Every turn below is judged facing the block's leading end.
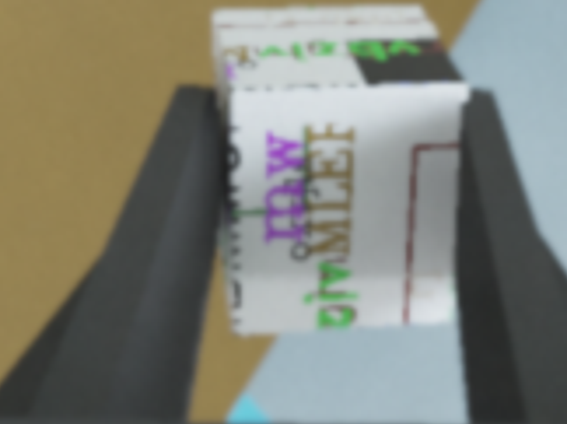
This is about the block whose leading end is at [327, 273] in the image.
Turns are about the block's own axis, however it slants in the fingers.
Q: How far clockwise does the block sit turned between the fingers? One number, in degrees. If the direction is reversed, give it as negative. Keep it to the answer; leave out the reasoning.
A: 10

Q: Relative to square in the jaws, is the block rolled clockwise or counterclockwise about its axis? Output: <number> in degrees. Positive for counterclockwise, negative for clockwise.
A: -10
